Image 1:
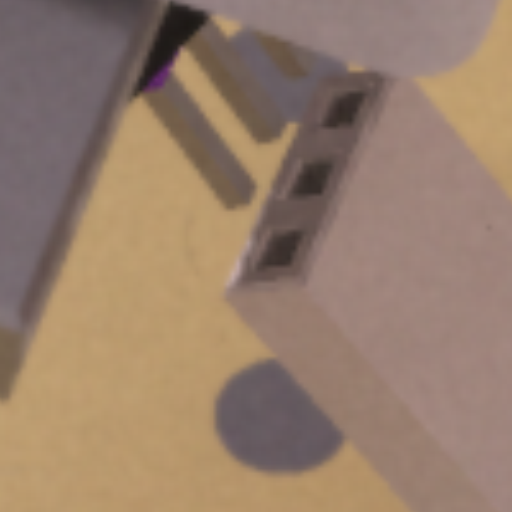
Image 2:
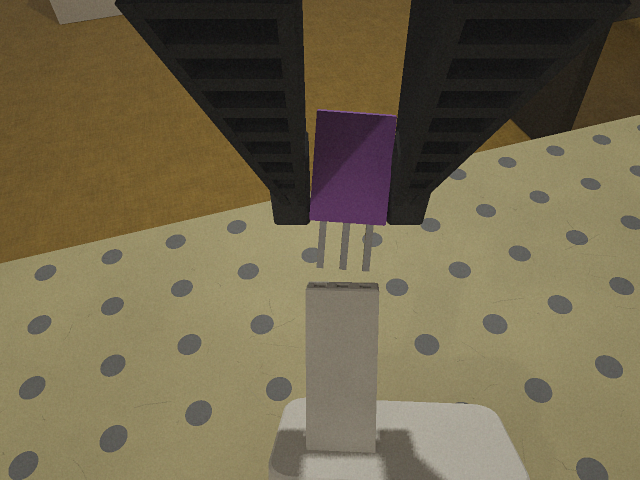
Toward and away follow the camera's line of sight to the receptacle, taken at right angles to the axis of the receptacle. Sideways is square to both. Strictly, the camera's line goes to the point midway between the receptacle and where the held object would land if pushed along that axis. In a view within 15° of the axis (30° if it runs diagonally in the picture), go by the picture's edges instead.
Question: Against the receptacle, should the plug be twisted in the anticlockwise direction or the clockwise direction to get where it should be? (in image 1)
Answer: clockwise
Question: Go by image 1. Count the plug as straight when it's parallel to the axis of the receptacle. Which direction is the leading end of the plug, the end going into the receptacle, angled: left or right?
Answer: left
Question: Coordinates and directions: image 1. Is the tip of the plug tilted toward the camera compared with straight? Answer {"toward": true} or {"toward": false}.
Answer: {"toward": true}
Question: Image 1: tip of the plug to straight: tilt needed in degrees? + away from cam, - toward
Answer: +3°
